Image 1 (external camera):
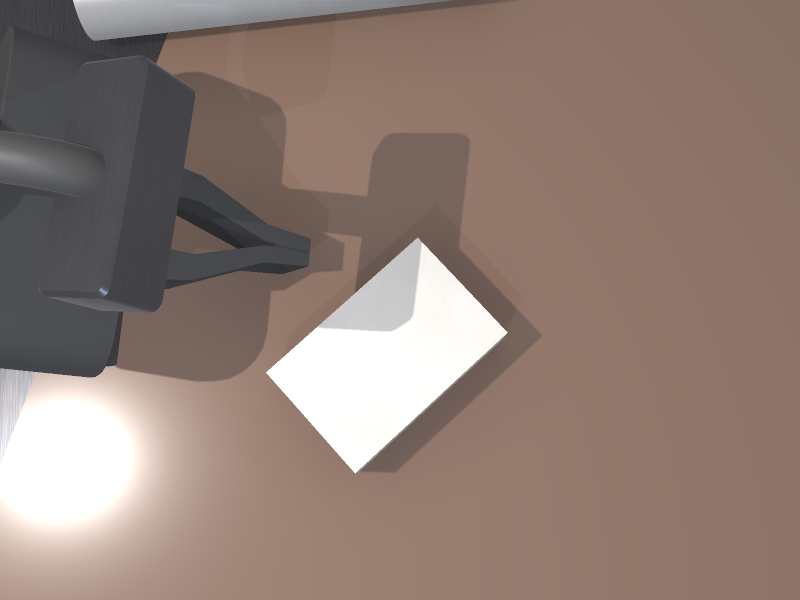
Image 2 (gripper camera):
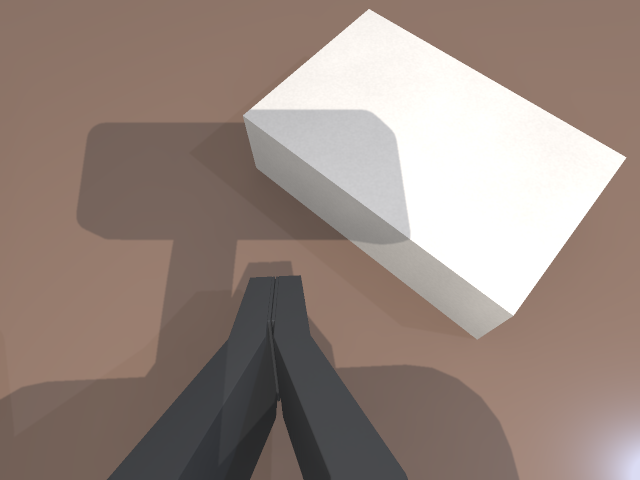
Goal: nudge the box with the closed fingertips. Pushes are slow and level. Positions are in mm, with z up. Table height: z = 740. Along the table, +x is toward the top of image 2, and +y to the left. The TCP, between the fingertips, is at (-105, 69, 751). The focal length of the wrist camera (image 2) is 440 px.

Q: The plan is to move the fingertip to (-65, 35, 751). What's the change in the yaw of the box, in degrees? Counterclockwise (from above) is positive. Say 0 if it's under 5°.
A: 0
